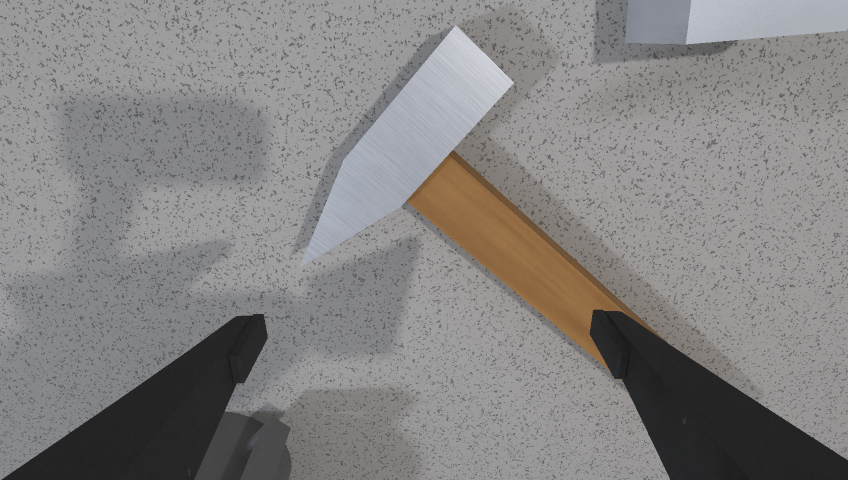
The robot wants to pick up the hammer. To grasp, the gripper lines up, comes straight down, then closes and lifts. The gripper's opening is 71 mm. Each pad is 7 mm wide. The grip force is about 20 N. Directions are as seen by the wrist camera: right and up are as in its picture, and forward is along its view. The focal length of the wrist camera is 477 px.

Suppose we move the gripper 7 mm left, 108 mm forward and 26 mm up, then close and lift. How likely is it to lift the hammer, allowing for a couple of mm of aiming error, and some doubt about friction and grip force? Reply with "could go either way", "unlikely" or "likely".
unlikely

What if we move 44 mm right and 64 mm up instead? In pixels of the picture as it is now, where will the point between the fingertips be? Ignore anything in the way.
[630, 29]

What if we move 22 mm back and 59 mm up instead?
[429, 6]

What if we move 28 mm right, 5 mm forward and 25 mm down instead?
[550, 426]

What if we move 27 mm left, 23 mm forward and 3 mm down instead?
[327, 321]

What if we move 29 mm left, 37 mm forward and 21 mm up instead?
[329, 231]

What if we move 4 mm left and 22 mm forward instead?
[413, 309]

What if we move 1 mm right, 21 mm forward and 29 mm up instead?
[429, 198]
